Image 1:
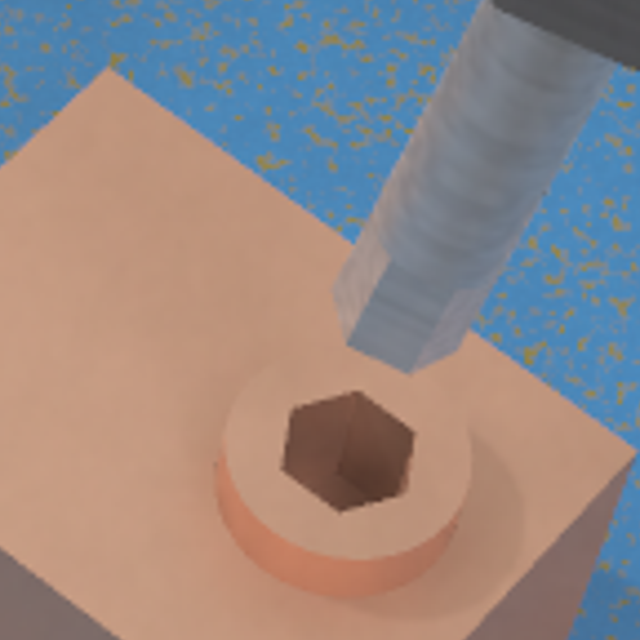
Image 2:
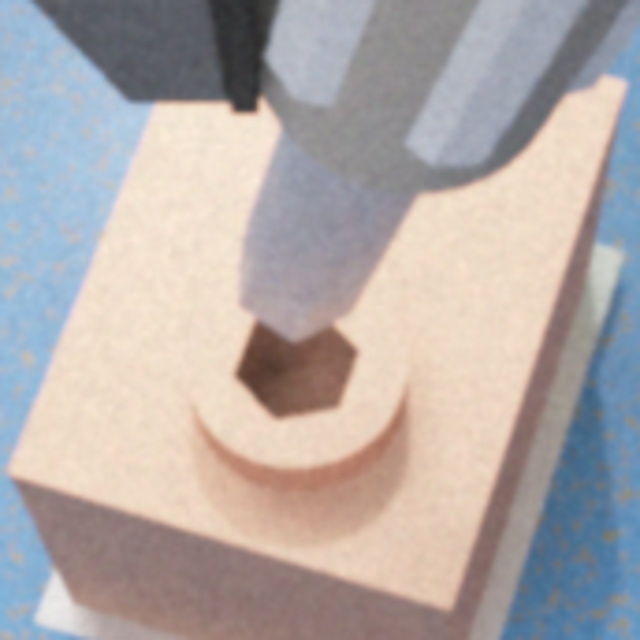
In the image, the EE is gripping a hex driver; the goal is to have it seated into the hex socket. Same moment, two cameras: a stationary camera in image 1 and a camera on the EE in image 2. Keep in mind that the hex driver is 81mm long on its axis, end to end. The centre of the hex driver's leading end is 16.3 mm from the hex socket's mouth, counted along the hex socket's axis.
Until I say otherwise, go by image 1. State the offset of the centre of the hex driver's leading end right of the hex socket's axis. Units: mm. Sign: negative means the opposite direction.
0.6
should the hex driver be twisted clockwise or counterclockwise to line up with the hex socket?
clockwise
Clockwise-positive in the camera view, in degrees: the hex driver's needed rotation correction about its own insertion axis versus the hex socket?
18°
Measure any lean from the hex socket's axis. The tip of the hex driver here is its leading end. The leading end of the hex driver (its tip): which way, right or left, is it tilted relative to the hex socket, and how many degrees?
Left, 9°
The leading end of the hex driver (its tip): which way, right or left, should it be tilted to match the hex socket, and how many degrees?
Right, 9°
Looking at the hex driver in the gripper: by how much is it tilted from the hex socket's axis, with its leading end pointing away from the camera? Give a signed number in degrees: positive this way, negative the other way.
-10
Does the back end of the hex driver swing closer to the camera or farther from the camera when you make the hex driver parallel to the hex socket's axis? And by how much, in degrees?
10 deg closer
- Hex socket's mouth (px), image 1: (348, 451)
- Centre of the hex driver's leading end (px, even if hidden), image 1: (391, 325)
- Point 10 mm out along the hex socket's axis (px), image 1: (368, 377)
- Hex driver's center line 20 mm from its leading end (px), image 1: (493, 137)
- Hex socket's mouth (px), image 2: (296, 363)
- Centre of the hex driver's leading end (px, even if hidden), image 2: (294, 281)
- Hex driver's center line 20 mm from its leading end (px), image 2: (337, 188)
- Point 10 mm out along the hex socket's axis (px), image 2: (290, 311)
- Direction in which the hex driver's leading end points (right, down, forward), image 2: [-0.19, 0.16, 0.97]
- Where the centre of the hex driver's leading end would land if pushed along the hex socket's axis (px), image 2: (303, 369)
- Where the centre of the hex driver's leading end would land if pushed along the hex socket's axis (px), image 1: (358, 447)
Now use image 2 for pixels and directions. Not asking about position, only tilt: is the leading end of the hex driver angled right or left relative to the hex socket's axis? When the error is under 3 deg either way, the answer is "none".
Left
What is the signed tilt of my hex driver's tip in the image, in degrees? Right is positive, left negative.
-10°
